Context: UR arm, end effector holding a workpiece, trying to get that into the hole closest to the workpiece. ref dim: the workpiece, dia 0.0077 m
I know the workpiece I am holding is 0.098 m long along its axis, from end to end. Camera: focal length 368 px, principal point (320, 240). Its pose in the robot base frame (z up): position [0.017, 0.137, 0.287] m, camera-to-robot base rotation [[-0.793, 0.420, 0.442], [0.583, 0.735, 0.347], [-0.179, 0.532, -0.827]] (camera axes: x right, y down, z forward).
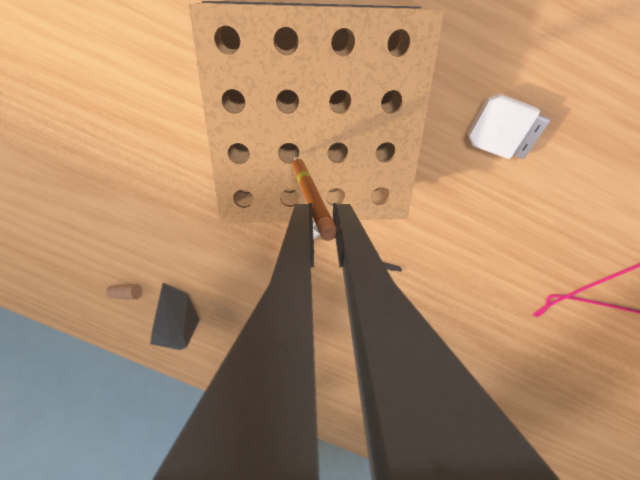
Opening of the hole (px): (288, 153)
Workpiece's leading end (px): (295, 157)
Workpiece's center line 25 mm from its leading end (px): (301, 171)
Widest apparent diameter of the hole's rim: 22 px
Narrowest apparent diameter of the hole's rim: 21 px
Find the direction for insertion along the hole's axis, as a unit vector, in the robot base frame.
[0.21, -0.16, -0.96]
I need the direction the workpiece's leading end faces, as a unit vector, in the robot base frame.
[0.31, -0.22, -0.93]
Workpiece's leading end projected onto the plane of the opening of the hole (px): (295, 156)
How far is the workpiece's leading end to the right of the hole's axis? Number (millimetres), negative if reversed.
+3.8
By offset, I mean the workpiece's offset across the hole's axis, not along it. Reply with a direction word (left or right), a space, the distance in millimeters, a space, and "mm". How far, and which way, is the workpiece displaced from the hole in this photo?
right 3.8 mm
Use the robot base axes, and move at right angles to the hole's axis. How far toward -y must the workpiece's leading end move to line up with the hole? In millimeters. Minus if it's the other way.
+4.0
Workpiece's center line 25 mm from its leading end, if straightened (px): (296, 172)
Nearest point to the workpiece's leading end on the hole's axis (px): (288, 154)
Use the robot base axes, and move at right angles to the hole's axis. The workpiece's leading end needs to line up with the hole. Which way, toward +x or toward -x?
+x
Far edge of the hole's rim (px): (289, 163)
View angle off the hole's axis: 20°
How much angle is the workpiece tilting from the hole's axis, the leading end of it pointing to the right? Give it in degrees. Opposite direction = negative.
-7
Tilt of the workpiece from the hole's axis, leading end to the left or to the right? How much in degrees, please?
7° left
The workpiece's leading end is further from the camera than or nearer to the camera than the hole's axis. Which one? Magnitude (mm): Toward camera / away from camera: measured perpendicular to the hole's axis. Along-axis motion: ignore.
2.4 mm further
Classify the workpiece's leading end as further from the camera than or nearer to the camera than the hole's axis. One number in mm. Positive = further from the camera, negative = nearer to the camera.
+2.4
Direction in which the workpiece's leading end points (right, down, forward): [-0.21, -0.52, 0.83]
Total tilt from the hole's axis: 7°
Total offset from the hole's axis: 4.5 mm
